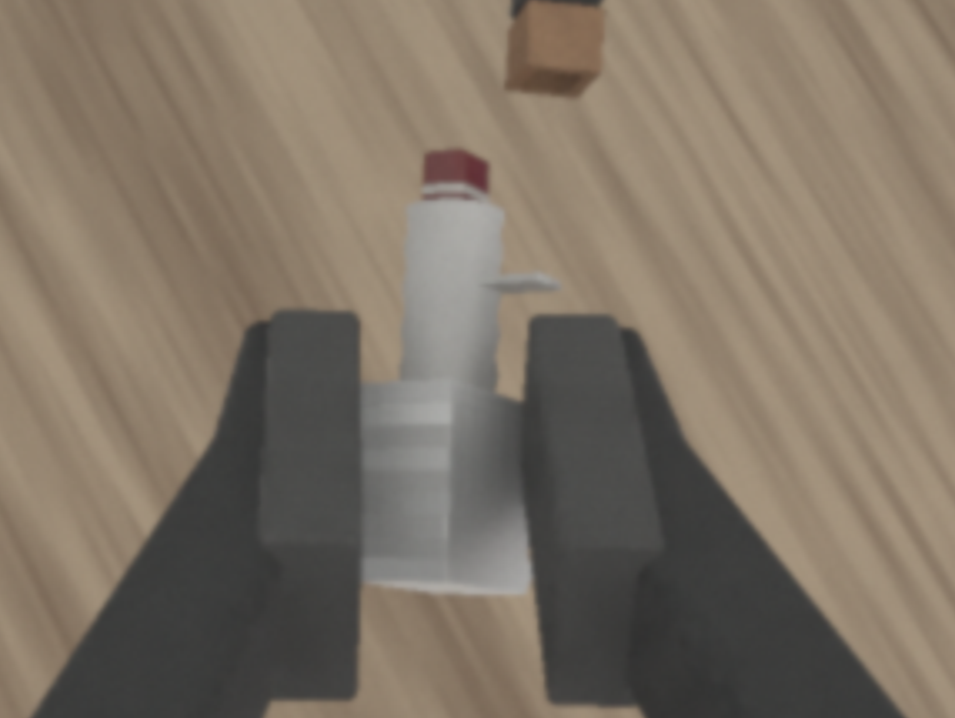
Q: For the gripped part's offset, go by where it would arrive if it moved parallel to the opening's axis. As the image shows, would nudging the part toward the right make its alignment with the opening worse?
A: No
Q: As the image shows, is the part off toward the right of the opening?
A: No
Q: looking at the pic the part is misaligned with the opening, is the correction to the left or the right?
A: to the right
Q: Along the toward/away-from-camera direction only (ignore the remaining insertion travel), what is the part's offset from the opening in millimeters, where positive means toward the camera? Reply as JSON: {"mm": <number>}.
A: {"mm": 2.1}
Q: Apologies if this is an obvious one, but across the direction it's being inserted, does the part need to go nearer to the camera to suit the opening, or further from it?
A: further
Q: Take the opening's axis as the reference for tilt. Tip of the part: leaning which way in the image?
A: Left
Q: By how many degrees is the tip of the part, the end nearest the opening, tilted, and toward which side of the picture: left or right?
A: 1.8° to the left
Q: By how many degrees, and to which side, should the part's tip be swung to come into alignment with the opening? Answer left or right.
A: 1.8 degrees, right
